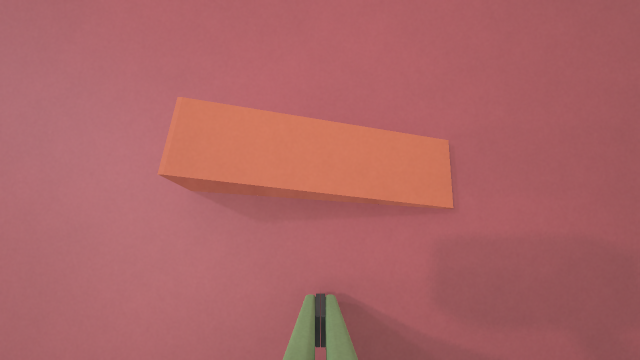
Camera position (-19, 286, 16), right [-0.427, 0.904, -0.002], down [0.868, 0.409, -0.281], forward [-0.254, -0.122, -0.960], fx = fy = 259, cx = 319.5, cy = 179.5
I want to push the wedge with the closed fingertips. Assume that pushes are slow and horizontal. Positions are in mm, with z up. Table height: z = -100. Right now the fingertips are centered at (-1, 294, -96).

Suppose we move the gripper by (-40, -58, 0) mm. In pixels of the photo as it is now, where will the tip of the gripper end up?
(244, 161)

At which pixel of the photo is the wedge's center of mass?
(286, 157)

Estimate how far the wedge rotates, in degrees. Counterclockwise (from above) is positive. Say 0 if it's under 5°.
-16

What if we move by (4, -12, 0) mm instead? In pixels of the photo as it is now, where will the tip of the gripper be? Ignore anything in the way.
(288, 304)
